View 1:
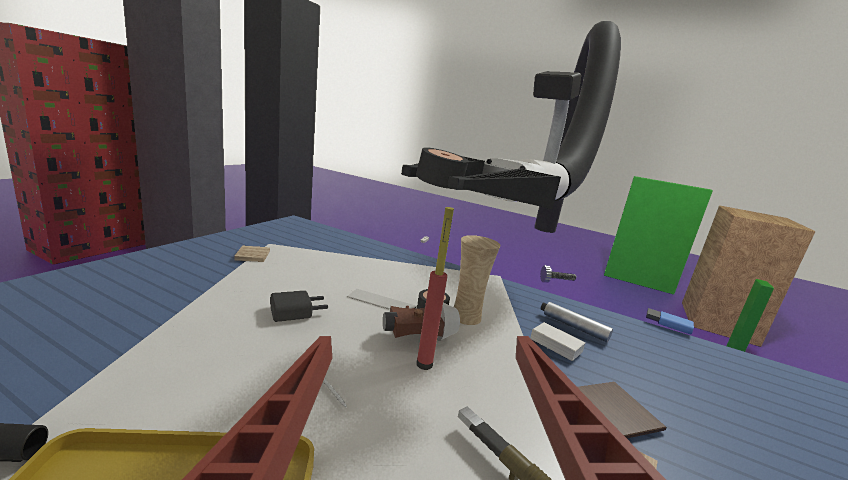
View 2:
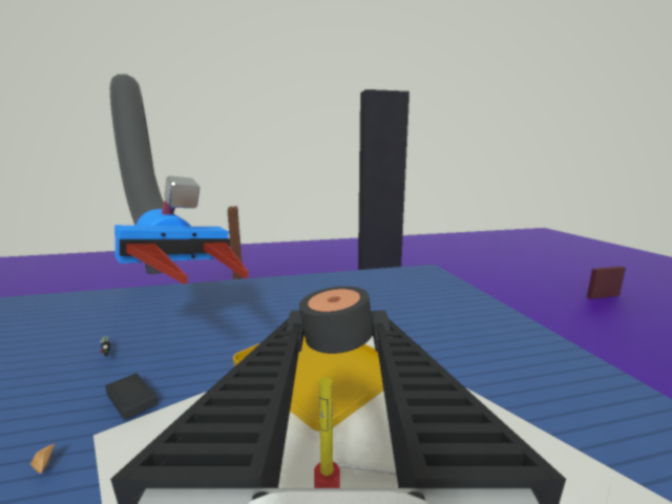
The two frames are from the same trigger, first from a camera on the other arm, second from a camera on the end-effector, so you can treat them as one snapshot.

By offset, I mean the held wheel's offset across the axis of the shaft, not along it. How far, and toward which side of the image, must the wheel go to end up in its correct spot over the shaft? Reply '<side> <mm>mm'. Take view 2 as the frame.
left 7.0mm
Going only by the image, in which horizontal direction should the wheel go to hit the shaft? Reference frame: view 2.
Leftward
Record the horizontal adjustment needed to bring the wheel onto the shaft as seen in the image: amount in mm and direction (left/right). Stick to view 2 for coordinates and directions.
7.0 mm left
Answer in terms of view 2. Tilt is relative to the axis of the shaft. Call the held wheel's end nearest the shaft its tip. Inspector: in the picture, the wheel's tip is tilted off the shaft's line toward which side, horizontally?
Right
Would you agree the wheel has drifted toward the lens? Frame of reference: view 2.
No
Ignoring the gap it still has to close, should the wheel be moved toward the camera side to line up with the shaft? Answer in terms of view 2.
Yes
